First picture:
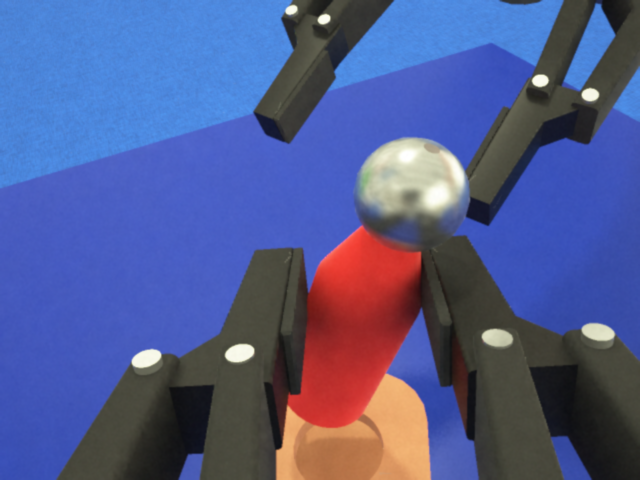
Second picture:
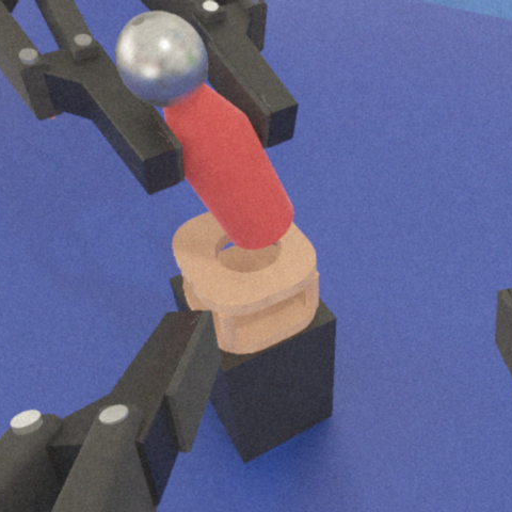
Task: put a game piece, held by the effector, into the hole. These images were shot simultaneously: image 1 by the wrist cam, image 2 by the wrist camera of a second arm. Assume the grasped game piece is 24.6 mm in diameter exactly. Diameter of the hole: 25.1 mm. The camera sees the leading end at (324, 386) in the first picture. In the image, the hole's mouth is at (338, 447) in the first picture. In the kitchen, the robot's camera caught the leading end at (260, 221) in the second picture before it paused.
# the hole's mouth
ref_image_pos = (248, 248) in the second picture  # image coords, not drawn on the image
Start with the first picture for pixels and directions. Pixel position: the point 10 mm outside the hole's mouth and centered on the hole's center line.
(335, 428)
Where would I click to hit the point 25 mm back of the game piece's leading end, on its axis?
(350, 329)
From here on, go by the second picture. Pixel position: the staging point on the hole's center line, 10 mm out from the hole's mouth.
(245, 228)
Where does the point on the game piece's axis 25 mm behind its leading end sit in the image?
(231, 173)
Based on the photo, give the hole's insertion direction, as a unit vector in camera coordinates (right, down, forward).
[0.00, 0.67, 0.75]
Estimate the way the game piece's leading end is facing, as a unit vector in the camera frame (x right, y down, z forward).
[0.28, 0.49, 0.83]
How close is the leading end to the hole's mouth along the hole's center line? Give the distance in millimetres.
17.9 mm
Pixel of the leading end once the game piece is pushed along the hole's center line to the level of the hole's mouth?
(264, 257)
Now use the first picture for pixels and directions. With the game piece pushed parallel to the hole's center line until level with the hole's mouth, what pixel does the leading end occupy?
(330, 422)
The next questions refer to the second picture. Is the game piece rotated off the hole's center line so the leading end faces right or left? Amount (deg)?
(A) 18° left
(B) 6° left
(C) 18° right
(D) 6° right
C
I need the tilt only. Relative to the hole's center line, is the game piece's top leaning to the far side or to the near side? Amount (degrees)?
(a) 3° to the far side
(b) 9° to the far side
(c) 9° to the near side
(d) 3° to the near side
c
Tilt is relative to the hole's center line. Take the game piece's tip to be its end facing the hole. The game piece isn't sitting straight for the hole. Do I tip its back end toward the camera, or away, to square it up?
Away
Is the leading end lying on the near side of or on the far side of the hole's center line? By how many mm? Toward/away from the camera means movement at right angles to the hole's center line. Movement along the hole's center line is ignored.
5.9 mm to the near side
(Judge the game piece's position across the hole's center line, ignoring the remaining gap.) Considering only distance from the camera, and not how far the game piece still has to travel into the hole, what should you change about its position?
Move it farther from the camera
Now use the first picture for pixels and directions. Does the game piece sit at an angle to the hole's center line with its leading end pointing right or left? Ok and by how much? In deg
19° left
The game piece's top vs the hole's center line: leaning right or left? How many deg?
19° right
